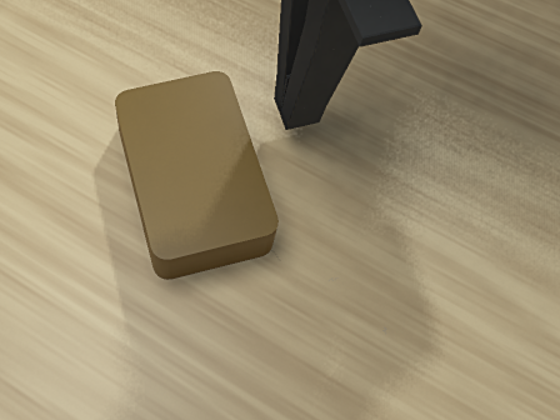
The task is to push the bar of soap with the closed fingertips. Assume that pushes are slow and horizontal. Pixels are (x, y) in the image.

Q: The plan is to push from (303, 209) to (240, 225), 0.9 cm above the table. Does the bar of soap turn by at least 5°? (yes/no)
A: yes
